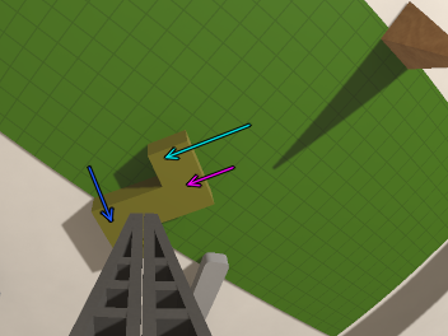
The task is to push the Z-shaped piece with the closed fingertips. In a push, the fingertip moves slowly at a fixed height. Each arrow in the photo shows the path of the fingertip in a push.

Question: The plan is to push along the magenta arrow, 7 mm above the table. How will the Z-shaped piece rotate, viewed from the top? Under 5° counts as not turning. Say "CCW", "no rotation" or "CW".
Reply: no rotation

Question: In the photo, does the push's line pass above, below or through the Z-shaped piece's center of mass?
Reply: Through it

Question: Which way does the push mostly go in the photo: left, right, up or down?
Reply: left
